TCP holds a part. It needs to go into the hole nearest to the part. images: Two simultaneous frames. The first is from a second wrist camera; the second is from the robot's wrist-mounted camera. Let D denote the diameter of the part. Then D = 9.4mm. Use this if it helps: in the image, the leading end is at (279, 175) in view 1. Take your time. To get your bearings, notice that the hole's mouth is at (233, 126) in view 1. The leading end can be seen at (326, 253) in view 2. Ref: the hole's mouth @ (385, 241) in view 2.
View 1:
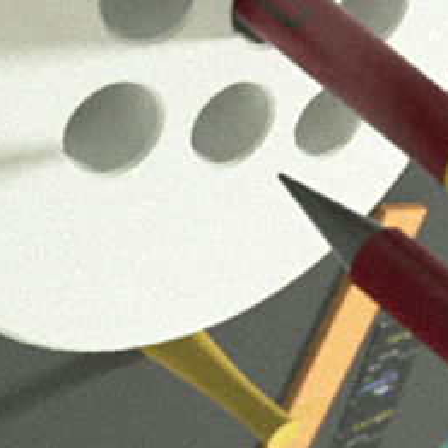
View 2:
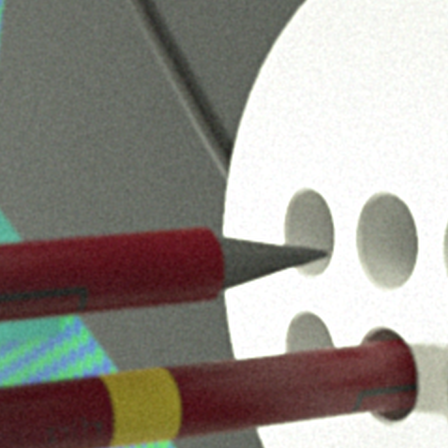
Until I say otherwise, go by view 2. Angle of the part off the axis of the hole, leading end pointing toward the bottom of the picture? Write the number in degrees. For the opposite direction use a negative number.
0

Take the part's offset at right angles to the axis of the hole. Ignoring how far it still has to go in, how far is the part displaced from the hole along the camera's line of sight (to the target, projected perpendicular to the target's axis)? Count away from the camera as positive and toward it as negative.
-2.7 mm

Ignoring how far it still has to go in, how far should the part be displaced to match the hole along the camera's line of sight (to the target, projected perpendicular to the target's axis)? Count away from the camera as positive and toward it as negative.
+2.7 mm

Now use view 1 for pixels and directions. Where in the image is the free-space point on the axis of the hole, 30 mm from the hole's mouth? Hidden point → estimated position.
(399, 264)

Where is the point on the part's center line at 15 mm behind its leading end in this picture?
(364, 245)

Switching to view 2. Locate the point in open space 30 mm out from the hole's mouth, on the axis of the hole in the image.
(182, 259)

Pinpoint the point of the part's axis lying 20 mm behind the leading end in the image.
(185, 266)

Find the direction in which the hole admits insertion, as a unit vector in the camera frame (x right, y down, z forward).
[0.94, -0.09, 0.33]

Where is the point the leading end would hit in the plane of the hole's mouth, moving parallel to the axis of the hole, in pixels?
(399, 247)

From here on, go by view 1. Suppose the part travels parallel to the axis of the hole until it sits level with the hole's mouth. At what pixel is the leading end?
(218, 123)
